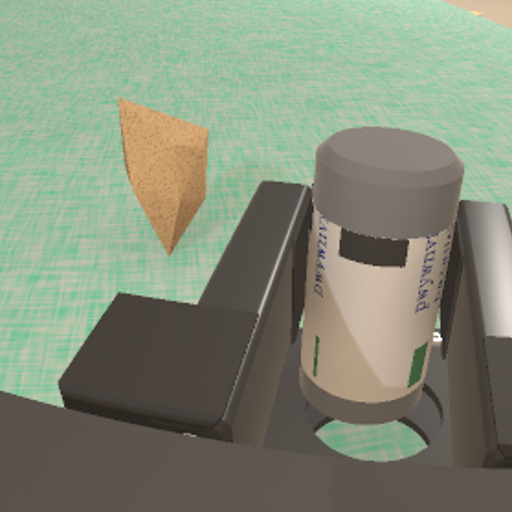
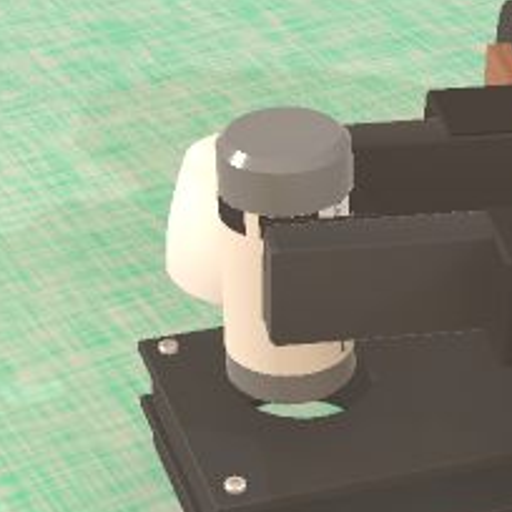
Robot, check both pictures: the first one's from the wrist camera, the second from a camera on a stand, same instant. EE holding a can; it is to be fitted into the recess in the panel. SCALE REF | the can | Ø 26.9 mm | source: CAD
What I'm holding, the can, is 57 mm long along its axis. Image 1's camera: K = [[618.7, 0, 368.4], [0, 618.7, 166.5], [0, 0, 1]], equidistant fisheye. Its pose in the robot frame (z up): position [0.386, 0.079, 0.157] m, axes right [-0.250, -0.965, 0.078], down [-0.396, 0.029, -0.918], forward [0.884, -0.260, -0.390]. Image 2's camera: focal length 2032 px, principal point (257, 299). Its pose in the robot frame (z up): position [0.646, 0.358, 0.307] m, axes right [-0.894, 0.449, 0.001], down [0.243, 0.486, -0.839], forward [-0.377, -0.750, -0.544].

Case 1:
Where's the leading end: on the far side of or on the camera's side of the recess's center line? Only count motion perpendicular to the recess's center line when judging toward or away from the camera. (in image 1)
far side
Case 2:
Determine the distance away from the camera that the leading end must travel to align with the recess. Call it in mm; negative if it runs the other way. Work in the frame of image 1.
-2.8
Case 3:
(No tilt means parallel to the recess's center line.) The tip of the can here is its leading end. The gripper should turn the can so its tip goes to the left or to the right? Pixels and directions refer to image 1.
So the tip goes to the right.
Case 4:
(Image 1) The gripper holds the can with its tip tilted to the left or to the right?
The tip is tilted to the left.
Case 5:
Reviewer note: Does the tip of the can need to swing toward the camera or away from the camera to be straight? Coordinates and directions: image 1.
The tip needs to swing 2° away from the camera.
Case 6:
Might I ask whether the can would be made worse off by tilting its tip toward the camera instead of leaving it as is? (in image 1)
Yes
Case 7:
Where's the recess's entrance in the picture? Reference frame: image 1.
(374, 409)
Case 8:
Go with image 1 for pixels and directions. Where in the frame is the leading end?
(360, 389)
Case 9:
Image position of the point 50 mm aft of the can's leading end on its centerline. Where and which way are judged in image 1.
(387, 182)
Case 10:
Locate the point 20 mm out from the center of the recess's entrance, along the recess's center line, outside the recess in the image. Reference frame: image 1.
(383, 341)
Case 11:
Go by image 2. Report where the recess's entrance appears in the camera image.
(300, 375)
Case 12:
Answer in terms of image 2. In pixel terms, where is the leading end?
(290, 373)
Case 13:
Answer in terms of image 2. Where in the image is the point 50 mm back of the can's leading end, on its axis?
(284, 163)
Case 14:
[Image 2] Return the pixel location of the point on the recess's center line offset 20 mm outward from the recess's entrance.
(302, 296)
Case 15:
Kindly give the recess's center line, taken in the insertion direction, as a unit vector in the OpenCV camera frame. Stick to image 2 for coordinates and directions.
[0.00, 0.84, 0.54]
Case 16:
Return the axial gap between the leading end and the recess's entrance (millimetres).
3.3 mm
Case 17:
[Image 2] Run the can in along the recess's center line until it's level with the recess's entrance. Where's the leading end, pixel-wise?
(290, 386)
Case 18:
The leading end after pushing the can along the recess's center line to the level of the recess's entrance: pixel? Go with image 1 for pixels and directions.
(359, 399)
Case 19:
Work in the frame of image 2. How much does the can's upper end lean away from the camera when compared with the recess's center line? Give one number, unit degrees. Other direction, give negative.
1
